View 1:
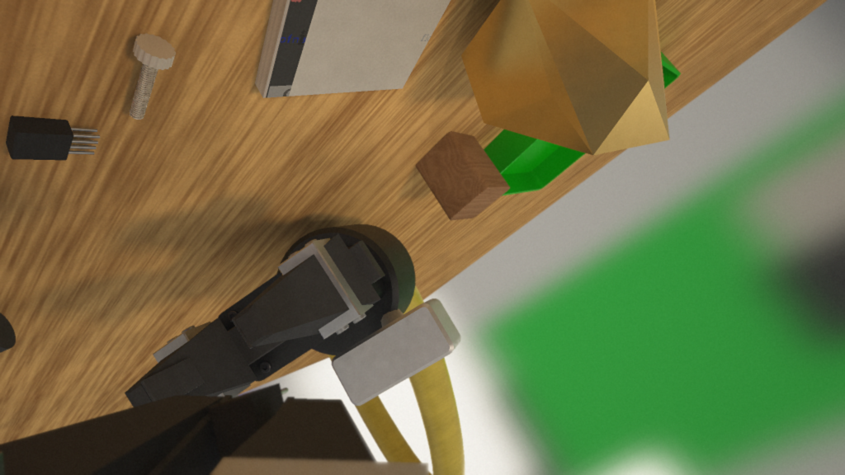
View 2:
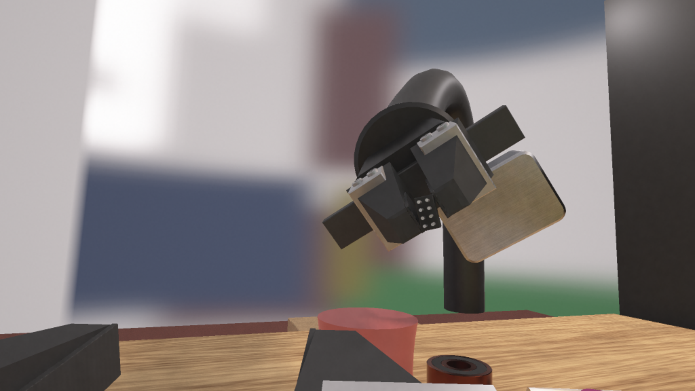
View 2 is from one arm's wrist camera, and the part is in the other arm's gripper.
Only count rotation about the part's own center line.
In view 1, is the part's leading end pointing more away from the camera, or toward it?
Away

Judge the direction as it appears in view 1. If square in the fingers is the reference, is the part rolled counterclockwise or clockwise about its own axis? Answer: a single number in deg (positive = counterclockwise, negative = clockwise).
18.2

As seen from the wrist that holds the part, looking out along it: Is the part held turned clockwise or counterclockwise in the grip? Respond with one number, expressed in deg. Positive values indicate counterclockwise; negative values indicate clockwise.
18.2
